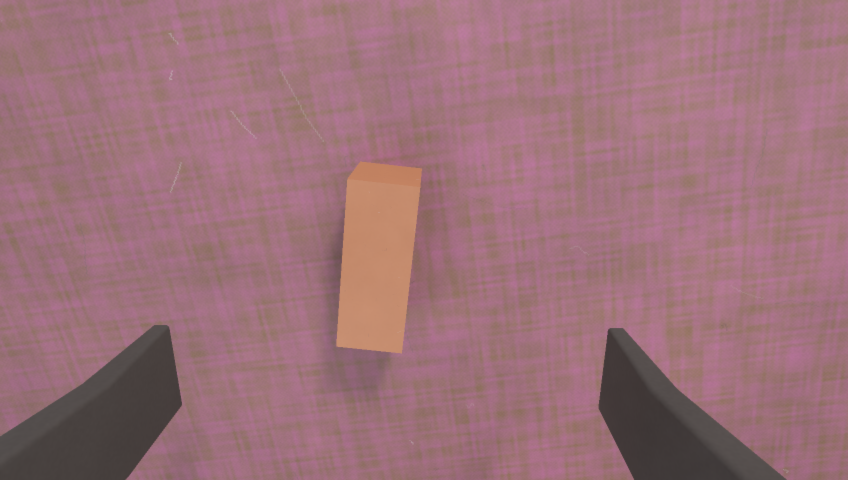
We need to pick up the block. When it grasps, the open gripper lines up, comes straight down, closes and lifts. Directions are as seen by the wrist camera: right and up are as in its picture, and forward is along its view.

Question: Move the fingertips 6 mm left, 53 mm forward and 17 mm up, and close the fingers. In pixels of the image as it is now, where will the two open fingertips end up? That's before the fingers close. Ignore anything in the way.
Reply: [230, 280] and [533, 282]

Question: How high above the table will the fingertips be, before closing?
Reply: 5 mm

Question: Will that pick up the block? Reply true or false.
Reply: true

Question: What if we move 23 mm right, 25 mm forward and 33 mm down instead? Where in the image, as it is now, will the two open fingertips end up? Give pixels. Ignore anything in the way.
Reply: [294, 458] and [651, 462]

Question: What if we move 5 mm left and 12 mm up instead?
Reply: [155, 319] and [582, 322]

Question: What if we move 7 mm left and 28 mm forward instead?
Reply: [197, 344] and [549, 347]

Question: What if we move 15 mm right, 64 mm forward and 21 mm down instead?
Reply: [298, 382] and [584, 385]

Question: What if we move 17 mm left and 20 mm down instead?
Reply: [107, 446] and [533, 450]

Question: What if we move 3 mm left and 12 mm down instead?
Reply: [162, 414] and [589, 418]

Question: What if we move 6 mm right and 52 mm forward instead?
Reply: [263, 330] and [568, 332]
